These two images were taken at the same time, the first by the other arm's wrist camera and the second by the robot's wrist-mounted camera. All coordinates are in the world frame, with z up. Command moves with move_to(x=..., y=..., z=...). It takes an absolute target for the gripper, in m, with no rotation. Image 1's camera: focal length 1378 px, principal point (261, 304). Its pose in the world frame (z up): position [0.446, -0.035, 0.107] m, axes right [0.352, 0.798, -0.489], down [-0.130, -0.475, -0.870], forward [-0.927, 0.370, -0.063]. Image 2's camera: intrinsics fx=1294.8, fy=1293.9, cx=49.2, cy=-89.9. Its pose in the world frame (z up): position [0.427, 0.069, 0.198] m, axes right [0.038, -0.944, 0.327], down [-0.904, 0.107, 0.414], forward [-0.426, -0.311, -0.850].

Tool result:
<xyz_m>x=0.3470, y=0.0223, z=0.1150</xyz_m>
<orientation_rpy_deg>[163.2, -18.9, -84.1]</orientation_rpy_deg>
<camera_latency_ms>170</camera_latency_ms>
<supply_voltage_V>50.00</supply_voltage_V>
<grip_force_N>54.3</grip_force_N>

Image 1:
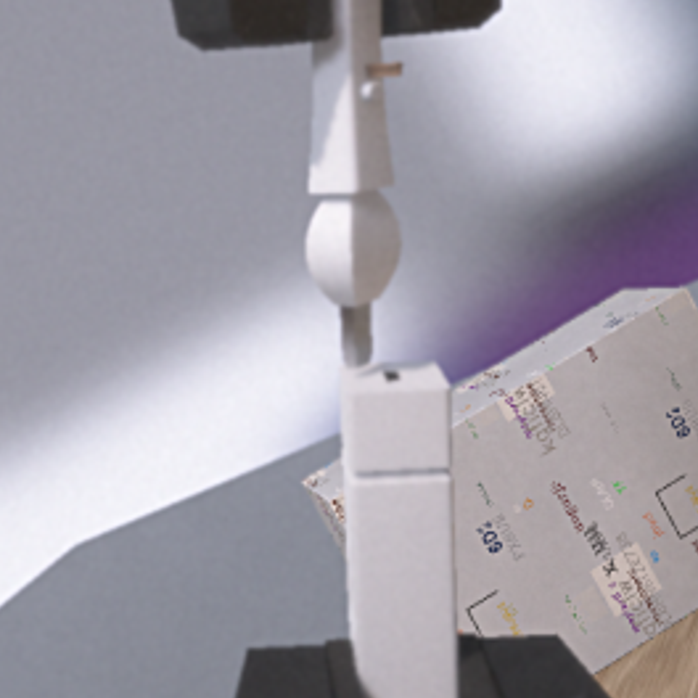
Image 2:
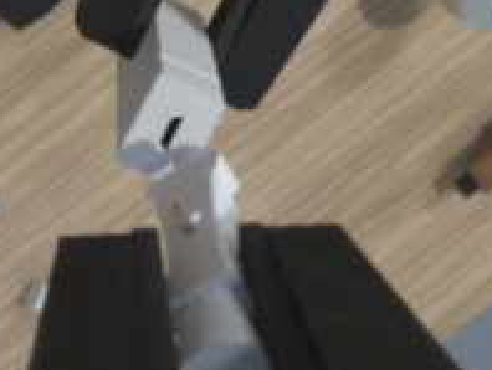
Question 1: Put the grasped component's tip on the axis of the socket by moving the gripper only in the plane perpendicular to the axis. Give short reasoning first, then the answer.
Now at x=0.3470, y=0.0223, z=0.1150
Move by x=0.0020, y=0.0016, z=-0.0012
x: 0.3470 + 0.0020 = 0.3490
y: 0.0223 + 0.0016 = 0.0239
z: 0.1150 - 0.0012 = 0.1138
Answer: move_to(x=0.3490, y=0.0239, z=0.1138)
